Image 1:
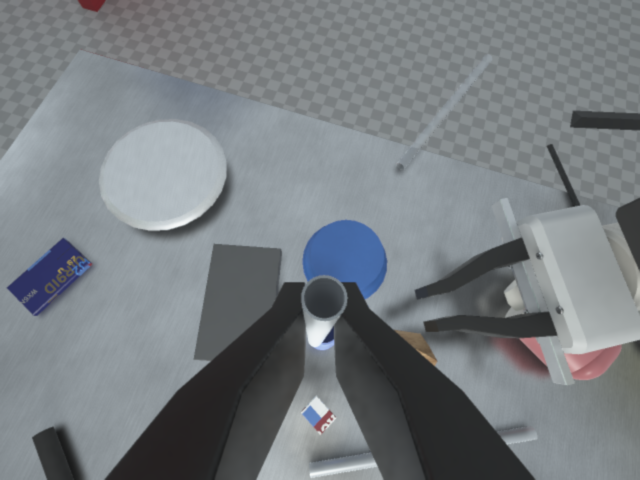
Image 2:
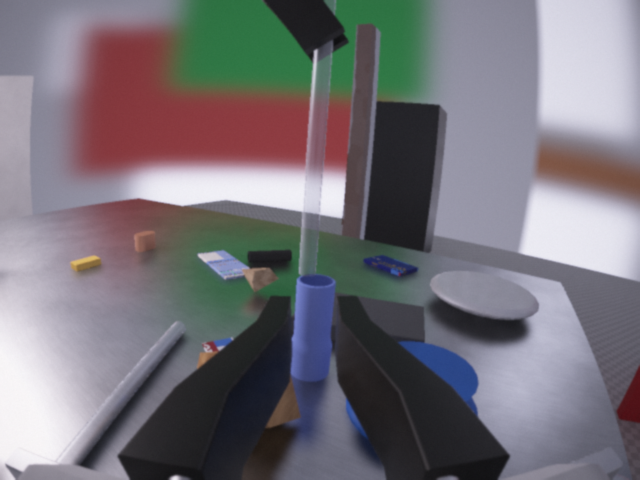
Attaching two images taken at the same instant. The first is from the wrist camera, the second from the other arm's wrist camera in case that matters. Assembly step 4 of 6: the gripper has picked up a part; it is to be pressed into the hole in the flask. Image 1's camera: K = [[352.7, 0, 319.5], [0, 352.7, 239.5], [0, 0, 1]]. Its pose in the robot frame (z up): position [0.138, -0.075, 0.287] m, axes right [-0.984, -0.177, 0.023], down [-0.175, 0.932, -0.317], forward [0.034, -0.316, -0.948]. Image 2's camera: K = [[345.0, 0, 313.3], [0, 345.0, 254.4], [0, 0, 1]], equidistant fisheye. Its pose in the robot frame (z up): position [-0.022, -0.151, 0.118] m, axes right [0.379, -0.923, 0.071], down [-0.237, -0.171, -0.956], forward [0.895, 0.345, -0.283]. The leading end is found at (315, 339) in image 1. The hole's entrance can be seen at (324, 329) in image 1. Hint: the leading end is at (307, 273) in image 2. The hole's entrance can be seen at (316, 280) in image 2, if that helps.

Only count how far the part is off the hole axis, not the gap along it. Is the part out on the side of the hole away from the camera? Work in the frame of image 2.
Yes
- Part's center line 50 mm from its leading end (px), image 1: (316, 334)
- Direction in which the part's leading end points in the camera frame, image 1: [-0.02, 0.32, 0.95]
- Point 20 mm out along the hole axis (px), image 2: (319, 242)
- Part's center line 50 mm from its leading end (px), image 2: (313, 178)
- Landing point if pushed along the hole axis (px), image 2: (307, 274)
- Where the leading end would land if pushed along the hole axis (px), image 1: (315, 339)
